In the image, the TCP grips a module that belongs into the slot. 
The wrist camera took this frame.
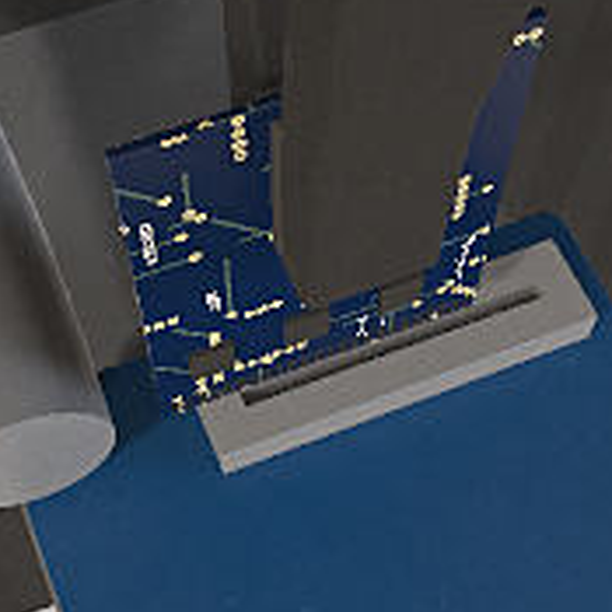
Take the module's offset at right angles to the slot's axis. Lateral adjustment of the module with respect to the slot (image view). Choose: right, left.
Right

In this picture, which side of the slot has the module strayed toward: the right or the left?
It has strayed toward the left.

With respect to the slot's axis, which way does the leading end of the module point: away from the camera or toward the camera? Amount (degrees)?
Away, 0.2°

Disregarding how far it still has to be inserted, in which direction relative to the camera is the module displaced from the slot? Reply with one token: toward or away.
toward

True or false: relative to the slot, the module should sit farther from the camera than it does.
True
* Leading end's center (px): [319, 356]
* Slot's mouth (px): [393, 343]
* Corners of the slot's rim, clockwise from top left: [238, 390], [535, 281], [543, 296], [245, 406]
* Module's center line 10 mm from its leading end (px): [320, 324]
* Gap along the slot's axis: 8 mm
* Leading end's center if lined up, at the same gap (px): [397, 318]
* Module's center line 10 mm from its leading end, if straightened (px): [320, 323]
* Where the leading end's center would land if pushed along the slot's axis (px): [318, 380]
